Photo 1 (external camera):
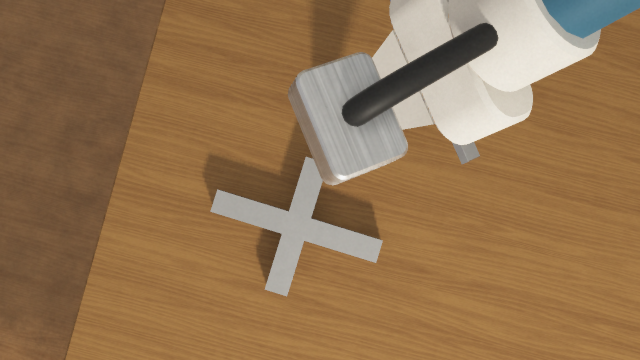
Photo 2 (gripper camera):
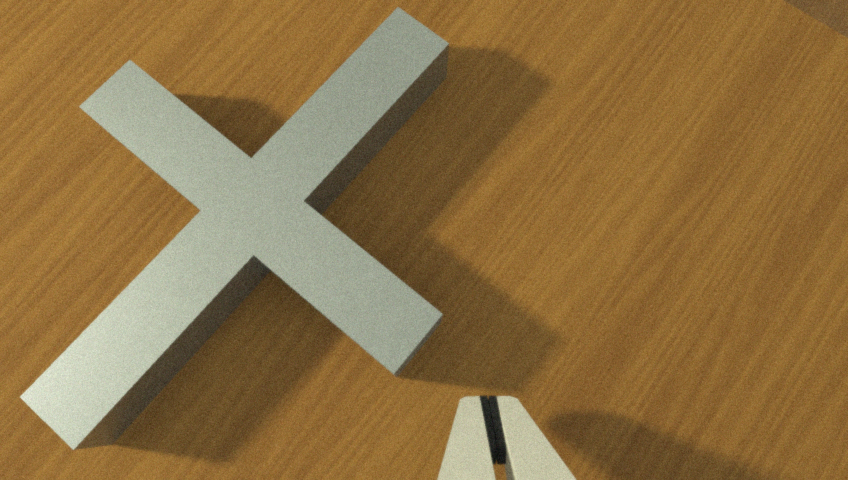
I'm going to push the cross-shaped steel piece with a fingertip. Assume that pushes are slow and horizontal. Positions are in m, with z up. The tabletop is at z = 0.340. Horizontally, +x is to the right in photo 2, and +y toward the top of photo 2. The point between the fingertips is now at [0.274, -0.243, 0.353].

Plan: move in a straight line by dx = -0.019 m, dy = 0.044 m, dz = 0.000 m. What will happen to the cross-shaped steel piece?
It slides, and turns counterclockwise by about 20° (seen from above).

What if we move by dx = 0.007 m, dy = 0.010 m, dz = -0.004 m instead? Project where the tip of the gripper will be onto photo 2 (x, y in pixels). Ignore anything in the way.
[512, 361]

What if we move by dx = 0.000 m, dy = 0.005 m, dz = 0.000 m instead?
[486, 382]
